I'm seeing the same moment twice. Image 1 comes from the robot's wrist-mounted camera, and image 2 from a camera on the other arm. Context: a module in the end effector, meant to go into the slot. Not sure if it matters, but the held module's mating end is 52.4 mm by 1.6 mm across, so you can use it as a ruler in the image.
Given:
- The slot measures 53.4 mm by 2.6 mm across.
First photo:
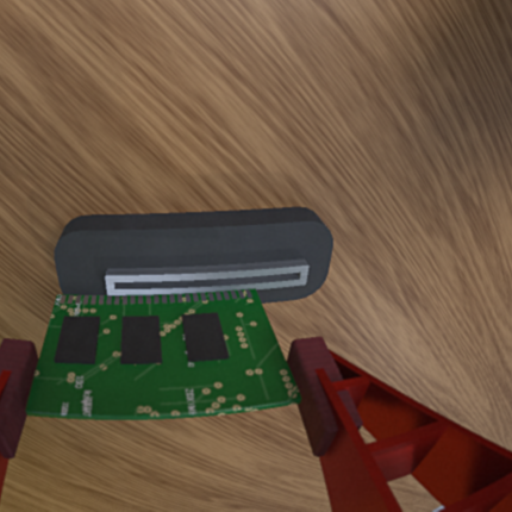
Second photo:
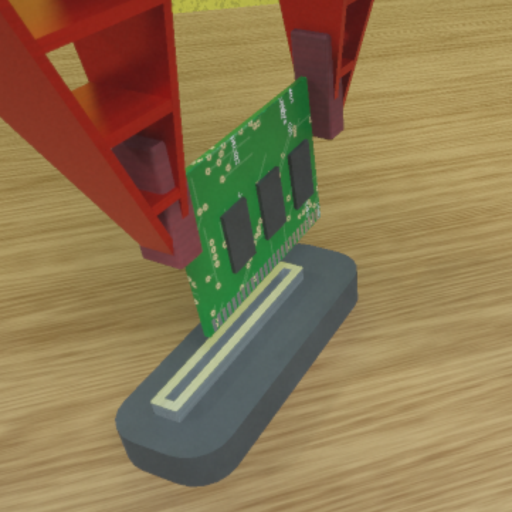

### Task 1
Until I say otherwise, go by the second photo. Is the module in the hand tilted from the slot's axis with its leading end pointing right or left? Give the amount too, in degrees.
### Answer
right, 2°
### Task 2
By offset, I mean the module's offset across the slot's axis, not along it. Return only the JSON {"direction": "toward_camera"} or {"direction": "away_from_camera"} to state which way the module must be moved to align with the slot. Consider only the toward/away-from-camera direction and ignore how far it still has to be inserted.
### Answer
{"direction": "toward_camera"}
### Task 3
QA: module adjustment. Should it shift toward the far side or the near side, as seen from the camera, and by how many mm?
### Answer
Near side, 10.5 mm
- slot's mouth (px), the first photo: (209, 283)
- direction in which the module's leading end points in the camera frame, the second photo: [0.01, 0.69, 0.72]
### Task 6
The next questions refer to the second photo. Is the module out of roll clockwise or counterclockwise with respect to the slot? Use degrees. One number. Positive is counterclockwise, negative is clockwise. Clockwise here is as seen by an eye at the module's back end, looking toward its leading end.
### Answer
-2
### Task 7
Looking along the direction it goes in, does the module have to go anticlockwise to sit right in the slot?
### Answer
Yes
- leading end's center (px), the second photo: (268, 271)
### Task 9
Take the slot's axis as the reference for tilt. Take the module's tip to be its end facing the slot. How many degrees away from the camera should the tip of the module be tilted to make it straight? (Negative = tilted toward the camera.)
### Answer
-2°
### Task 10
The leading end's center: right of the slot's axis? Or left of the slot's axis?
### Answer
right
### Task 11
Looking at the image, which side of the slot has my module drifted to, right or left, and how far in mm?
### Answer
Right, 10.3 mm
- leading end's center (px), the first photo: (156, 296)
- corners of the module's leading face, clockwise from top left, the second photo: (314, 217), (319, 218), (212, 336), (206, 334)
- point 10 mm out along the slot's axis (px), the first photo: (213, 305)
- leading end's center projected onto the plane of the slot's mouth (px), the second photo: (271, 295)
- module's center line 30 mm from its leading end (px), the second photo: (248, 162)
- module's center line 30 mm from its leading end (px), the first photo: (163, 384)
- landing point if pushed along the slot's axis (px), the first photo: (157, 279)
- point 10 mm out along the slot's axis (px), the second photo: (228, 294)
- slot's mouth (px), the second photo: (234, 327)
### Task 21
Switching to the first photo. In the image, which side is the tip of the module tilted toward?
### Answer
Left
